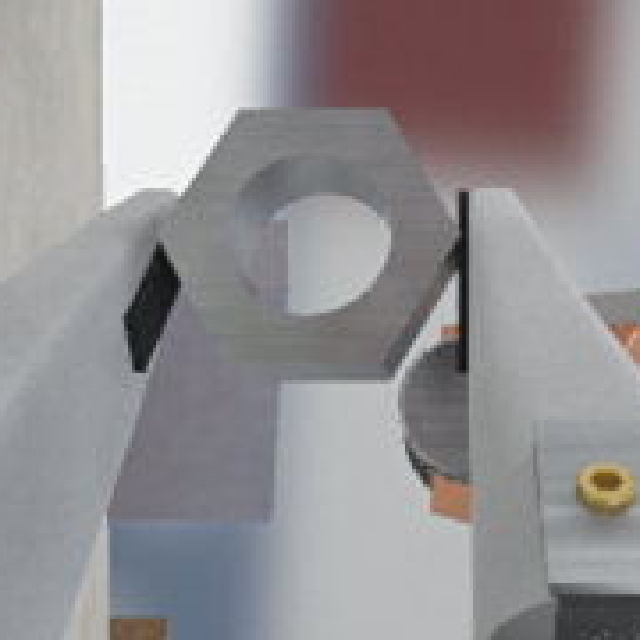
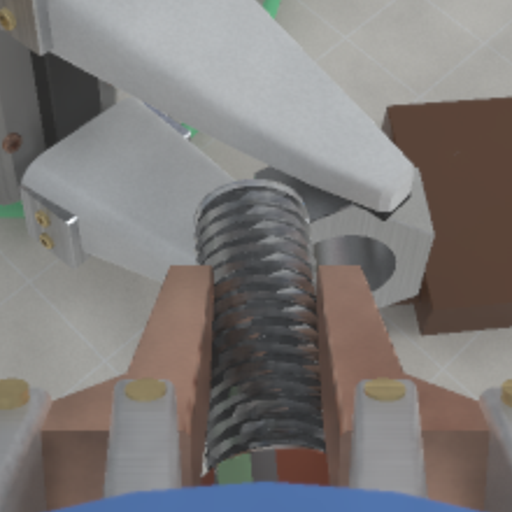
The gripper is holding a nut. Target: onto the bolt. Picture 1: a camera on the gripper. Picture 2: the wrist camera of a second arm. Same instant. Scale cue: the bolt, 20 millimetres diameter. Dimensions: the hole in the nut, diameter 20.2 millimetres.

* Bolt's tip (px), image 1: [470, 403]
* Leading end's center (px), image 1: [325, 265]
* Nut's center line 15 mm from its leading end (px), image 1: [310, 237]
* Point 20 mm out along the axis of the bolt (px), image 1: [471, 385]
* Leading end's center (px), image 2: [343, 269]
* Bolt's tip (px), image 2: [250, 214]
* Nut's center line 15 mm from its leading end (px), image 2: [333, 209]
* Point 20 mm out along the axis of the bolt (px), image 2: [243, 132]
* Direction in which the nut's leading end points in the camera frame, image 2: [0.08, 0.77, -0.64]
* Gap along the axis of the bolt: 2.8 mm
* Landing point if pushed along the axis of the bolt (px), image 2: [345, 281]
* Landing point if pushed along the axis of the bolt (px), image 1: [327, 269]
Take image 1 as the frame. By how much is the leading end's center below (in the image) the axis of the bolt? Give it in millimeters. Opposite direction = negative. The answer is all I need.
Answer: -18.5
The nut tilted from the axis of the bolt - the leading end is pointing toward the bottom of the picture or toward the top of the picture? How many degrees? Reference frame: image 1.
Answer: 0.0°
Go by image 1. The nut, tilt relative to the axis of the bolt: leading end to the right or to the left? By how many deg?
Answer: 0.0°
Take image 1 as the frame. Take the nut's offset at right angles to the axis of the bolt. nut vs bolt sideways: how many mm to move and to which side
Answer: 19.8 mm, right
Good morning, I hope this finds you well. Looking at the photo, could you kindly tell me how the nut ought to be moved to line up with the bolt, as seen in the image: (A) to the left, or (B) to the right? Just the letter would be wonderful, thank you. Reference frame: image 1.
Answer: B
